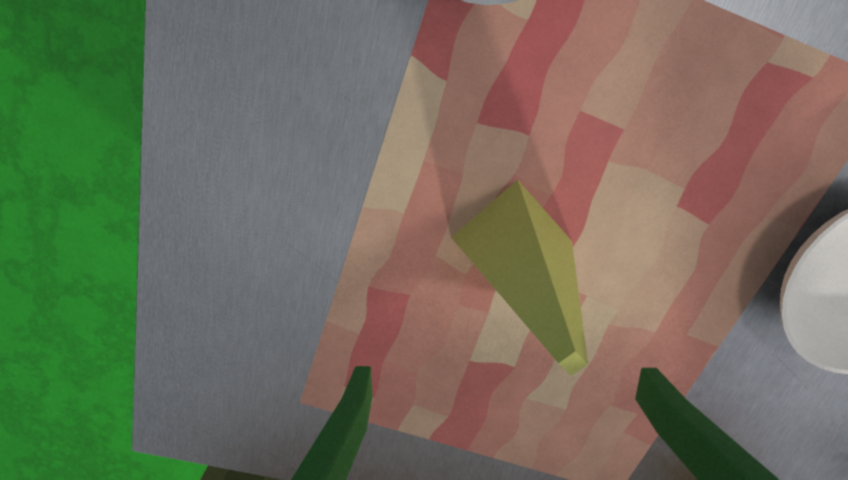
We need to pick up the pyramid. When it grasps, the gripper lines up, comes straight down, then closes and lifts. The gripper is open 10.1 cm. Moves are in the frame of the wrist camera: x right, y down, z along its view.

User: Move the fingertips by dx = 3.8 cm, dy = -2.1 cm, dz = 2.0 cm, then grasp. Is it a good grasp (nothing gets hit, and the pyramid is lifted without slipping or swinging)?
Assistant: No.

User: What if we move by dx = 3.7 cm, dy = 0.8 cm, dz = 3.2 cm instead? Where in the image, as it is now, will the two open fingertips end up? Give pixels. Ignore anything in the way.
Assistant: [461, 376] and [684, 378]

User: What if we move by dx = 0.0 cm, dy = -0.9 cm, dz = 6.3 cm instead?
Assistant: [385, 327] and [580, 328]

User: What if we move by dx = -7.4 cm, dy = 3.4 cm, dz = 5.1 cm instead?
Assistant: [233, 418] and [438, 419]
